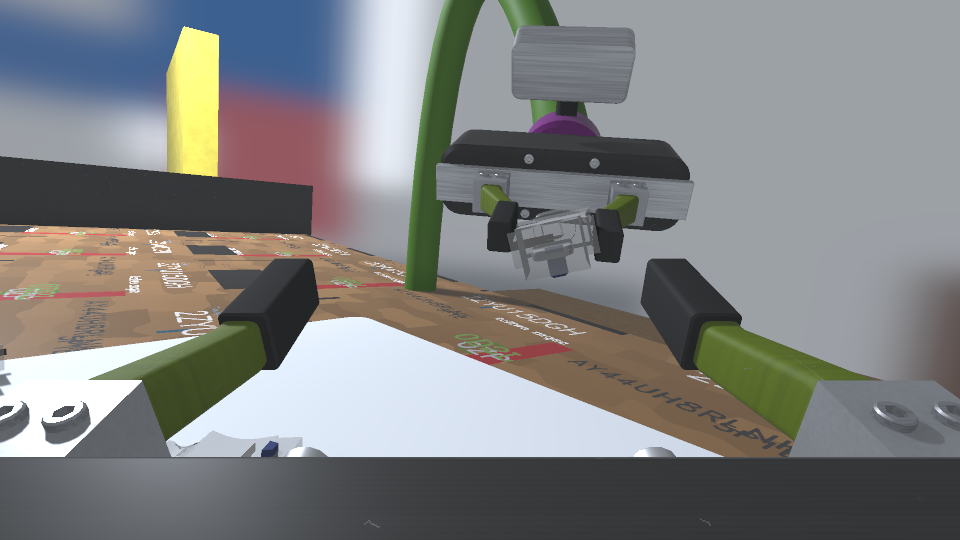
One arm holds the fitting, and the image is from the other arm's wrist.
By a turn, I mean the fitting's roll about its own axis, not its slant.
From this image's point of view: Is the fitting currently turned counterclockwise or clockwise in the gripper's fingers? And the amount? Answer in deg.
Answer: 18 degrees counterclockwise
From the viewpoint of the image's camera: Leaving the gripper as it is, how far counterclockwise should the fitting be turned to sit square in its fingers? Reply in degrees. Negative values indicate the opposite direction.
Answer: -18
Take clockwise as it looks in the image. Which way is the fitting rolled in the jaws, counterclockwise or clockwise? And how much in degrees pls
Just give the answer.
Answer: 18 degrees counterclockwise
